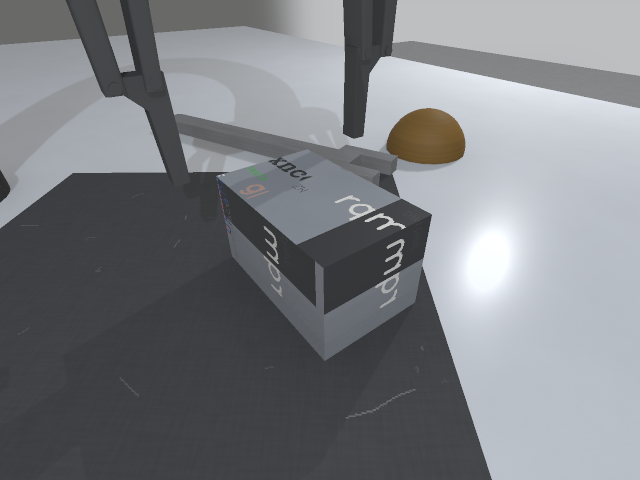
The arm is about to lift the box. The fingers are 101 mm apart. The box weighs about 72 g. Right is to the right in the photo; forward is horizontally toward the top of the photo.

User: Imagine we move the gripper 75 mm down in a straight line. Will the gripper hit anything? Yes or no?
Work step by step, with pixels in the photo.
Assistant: Path of the gripper's tip: (276, 154) to (286, 258)
Height above the table: 55 mm to -20 mm
After 56 mm, a finger hits the table at (212, 268).
Answer: Yes
